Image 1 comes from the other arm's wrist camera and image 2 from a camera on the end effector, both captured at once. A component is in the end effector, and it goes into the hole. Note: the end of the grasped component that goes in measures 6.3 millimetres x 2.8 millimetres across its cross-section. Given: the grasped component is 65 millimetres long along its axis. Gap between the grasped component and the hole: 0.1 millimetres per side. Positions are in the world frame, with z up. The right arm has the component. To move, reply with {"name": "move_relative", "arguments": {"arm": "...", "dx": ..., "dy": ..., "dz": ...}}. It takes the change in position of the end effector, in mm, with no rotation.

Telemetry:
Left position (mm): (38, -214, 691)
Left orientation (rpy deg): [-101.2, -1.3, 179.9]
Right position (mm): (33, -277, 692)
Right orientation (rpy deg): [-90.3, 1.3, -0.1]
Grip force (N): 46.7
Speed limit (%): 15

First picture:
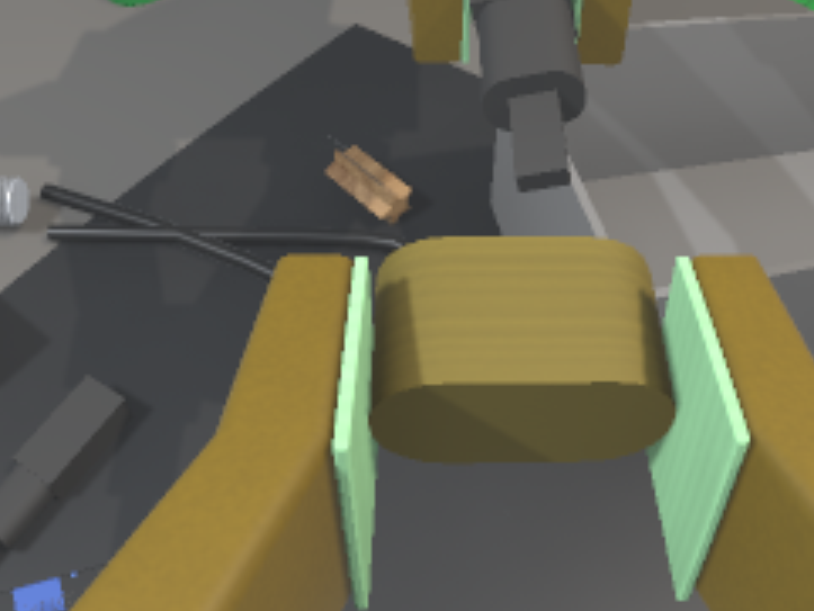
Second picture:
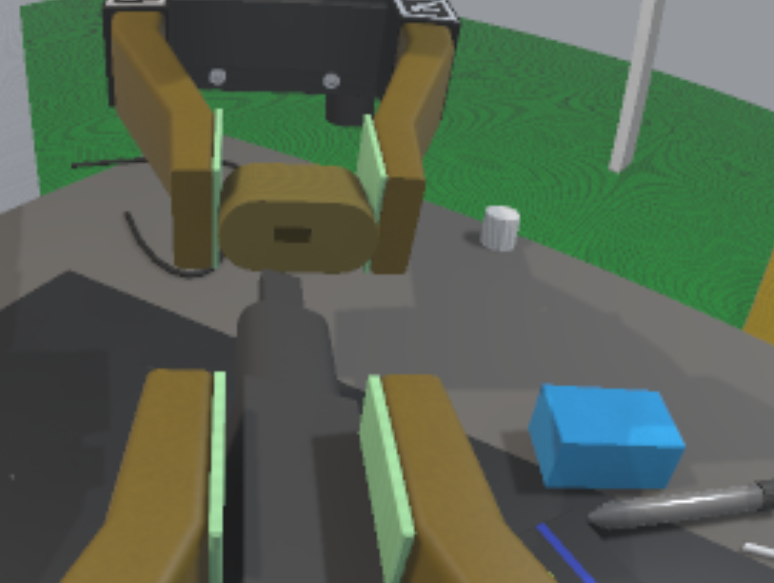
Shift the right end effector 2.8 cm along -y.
{"name": "move_relative", "arguments": {"arm": "right", "dx": 0, "dy": -28, "dz": 0}}
